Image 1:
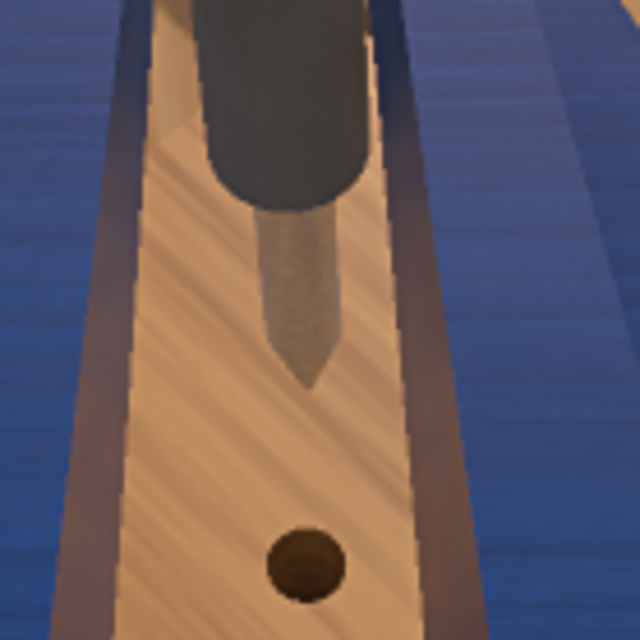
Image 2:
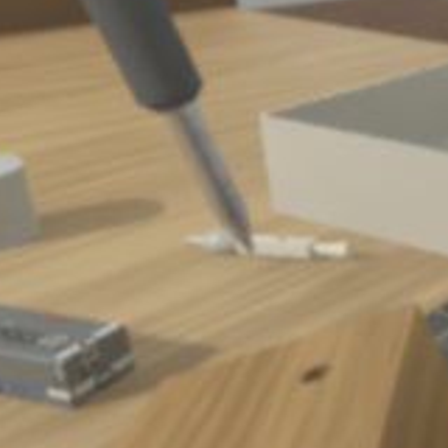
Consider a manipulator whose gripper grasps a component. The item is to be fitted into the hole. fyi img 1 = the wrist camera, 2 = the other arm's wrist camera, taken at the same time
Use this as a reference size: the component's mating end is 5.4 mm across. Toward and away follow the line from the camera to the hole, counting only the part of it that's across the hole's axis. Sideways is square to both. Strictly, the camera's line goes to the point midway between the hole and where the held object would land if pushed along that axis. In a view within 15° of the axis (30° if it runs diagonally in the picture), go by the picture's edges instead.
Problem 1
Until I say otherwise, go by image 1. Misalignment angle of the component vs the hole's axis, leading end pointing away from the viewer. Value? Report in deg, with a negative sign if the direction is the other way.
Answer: 0
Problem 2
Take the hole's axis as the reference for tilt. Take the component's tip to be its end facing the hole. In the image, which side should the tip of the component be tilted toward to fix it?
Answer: Left
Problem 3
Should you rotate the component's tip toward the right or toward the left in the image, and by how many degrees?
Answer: Toward the left, 3°
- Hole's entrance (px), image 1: (306, 565)
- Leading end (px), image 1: (308, 385)
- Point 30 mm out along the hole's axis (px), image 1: (308, 365)
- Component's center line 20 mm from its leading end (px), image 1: (296, 233)
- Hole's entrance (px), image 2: (316, 373)
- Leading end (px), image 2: (252, 253)
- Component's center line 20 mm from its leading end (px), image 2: (201, 153)
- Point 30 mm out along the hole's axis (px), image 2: (245, 239)
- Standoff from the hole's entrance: 27.1 mm
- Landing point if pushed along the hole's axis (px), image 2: (316, 373)
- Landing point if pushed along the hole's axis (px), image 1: (306, 564)
